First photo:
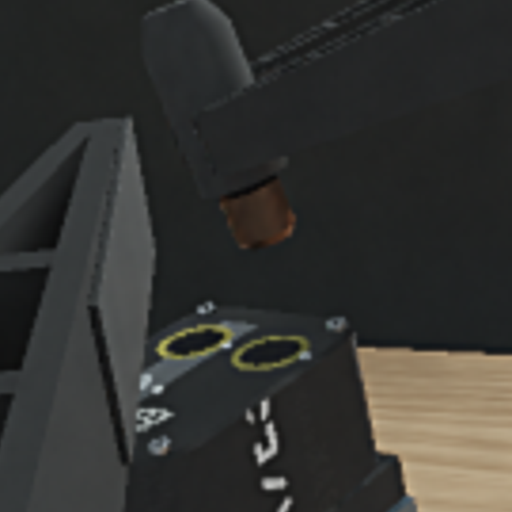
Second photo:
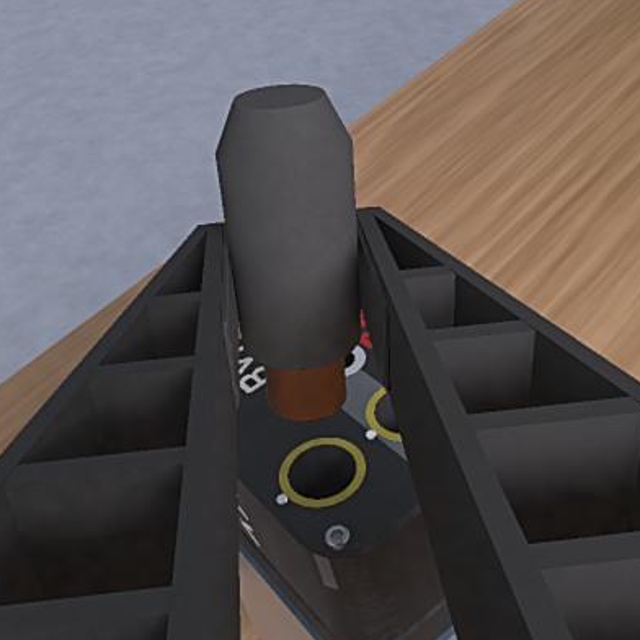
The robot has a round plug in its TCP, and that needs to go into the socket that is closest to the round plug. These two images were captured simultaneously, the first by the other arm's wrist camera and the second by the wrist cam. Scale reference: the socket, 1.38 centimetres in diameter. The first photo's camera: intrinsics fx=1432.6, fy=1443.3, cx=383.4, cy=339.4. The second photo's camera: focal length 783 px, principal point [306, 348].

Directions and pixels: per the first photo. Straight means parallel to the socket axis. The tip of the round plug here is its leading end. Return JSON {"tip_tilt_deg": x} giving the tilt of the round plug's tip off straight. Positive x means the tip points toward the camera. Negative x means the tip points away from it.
{"tip_tilt_deg": 6}

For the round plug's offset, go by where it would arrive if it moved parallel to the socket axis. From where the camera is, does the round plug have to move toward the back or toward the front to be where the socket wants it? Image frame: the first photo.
front

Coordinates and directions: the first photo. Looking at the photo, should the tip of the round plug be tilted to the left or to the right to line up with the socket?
To the left.

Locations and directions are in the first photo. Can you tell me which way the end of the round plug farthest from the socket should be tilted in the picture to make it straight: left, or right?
Right

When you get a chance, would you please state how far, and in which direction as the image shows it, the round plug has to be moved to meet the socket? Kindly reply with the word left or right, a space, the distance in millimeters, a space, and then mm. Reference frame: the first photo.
left 5 mm

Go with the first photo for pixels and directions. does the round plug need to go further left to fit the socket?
yes
